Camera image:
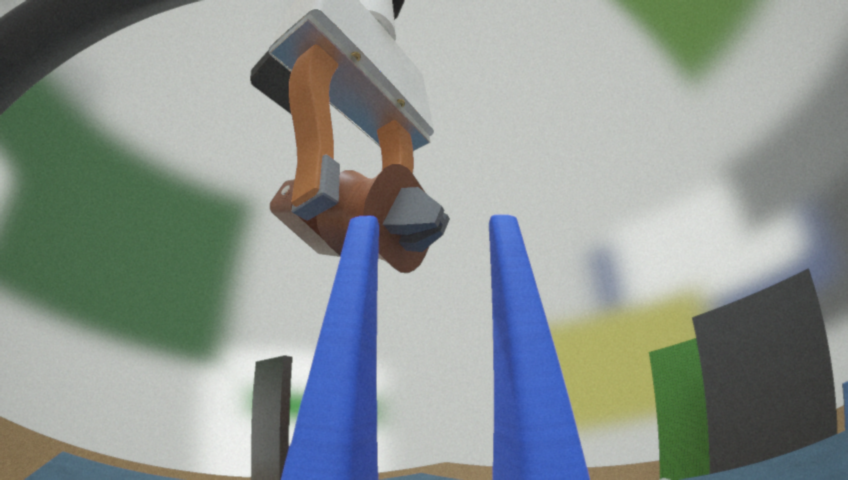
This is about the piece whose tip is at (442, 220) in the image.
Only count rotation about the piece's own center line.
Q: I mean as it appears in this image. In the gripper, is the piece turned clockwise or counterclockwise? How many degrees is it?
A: clockwise, 14°
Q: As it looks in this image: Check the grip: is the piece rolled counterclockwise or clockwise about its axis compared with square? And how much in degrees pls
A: clockwise, 14°
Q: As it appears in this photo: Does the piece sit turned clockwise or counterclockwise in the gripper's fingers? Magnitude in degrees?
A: clockwise, 14°
